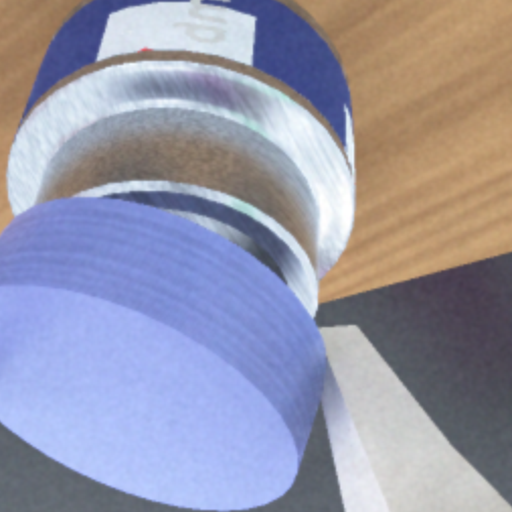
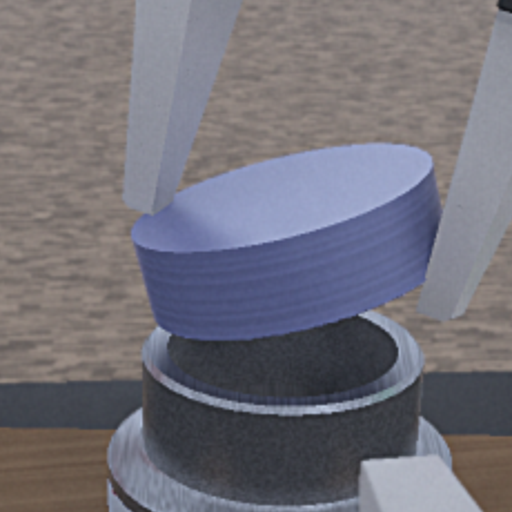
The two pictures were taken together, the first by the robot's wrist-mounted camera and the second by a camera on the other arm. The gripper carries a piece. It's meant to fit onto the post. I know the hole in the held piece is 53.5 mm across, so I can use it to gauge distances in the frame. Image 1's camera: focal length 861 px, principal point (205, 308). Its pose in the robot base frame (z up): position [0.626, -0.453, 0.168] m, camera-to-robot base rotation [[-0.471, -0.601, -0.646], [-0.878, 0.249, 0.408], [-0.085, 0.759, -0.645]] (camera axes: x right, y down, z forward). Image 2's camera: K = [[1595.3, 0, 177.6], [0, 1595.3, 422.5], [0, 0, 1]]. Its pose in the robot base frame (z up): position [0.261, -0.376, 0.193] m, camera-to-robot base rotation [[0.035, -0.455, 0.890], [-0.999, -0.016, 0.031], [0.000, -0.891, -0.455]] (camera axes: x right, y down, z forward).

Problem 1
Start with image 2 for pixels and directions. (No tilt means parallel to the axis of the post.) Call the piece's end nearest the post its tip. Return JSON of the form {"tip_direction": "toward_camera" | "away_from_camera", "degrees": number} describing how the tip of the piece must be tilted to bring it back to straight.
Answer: {"tip_direction": "away_from_camera", "degrees": 3}
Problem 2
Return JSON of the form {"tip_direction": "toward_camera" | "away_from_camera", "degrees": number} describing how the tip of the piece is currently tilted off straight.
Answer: {"tip_direction": "toward_camera", "degrees": 3}
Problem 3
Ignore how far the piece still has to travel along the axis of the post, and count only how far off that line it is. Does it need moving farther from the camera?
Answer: No.
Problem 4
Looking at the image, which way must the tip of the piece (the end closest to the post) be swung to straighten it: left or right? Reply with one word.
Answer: left
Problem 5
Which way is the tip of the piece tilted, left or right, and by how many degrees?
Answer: Right, 15 degrees
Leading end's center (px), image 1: (157, 326)
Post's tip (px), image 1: (166, 299)
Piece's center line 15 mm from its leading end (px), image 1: (120, 403)
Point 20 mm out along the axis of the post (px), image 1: (151, 394)
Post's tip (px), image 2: (282, 346)
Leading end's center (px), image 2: (299, 279)
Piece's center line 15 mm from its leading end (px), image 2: (281, 203)
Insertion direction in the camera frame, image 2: [0.00, 0.89, 0.45]
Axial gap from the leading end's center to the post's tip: 11 mm
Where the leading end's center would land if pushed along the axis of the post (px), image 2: (297, 334)
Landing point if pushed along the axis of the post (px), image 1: (165, 275)
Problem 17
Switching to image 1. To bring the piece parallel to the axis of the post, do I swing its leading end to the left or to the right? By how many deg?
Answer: Left, 14 deg
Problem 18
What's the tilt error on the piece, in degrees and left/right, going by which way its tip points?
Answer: 14° right
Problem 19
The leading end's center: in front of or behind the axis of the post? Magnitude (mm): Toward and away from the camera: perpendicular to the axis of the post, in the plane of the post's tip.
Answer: In front, 6 mm
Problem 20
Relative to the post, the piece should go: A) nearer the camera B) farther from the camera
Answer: B
